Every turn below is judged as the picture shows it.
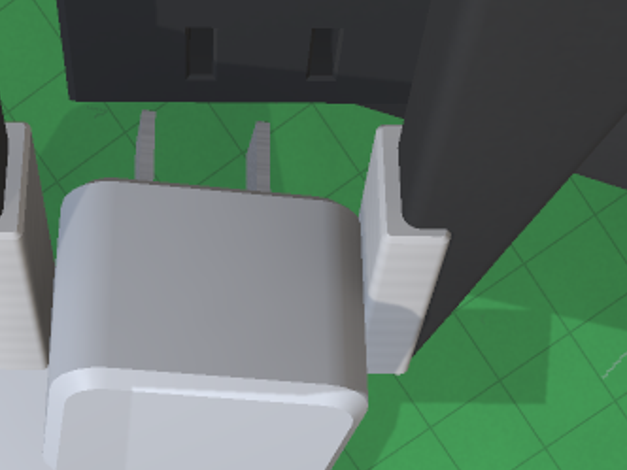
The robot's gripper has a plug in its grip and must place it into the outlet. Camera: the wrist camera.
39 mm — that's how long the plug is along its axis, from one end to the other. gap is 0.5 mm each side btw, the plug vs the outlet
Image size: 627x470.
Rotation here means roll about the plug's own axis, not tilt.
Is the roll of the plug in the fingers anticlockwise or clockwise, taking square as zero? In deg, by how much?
8° clockwise
